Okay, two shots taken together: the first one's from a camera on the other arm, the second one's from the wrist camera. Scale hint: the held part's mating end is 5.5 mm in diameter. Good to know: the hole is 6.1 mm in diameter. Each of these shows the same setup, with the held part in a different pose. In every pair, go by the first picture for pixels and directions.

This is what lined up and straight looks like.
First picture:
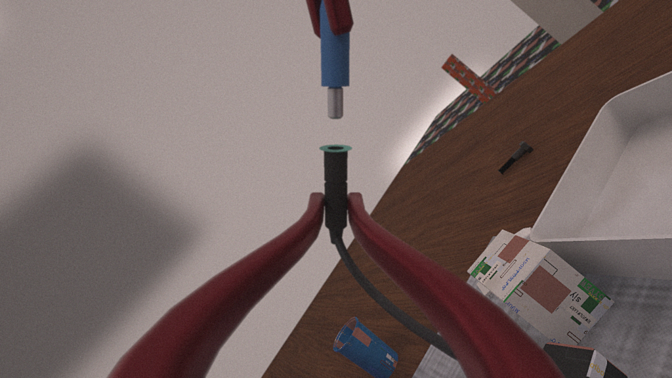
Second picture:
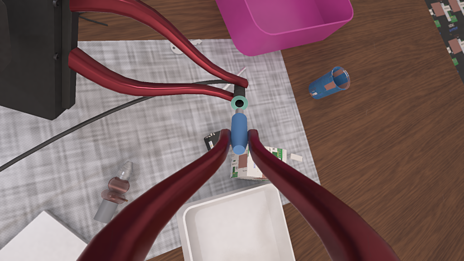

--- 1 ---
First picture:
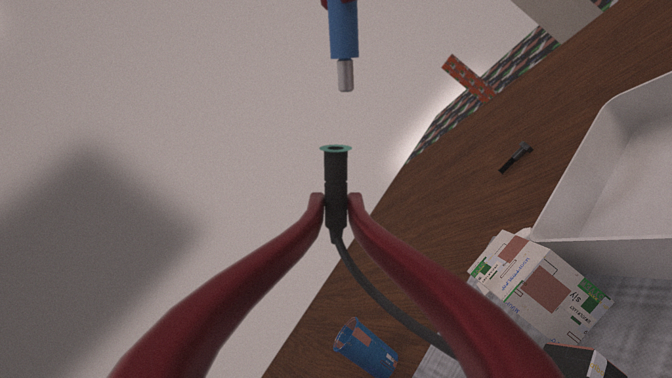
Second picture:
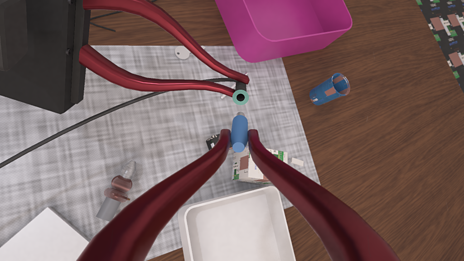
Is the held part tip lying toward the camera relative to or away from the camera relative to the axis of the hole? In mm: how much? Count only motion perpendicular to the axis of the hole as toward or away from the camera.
away, 1.8 mm
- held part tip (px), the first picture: [346, 91]
